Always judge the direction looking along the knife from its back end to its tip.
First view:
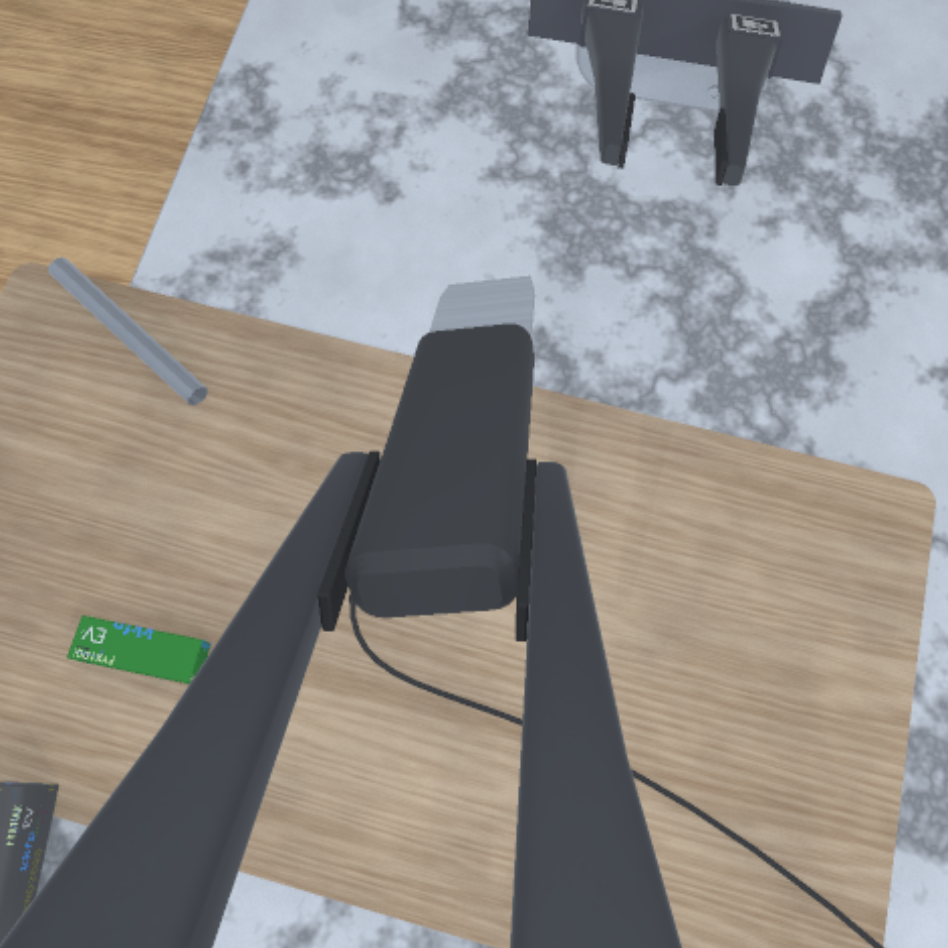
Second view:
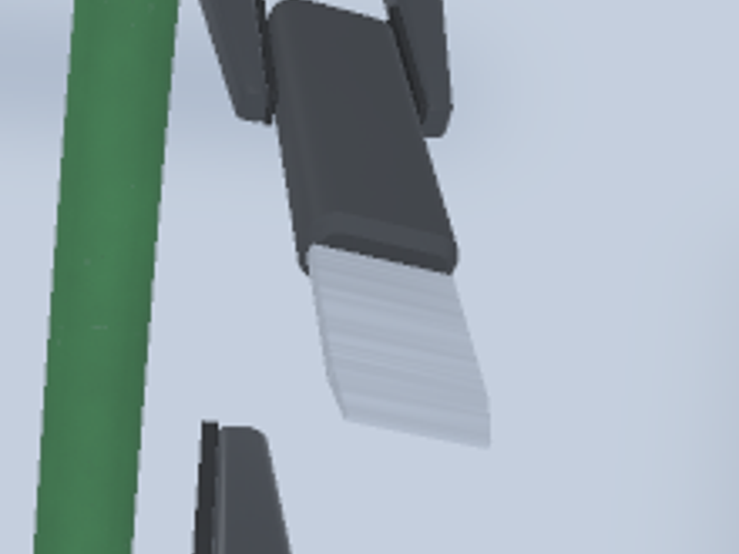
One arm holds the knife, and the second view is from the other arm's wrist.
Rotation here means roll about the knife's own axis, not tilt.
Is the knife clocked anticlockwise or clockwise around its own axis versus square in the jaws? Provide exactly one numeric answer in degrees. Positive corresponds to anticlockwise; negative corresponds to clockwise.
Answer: 10

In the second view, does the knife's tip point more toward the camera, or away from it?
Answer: toward
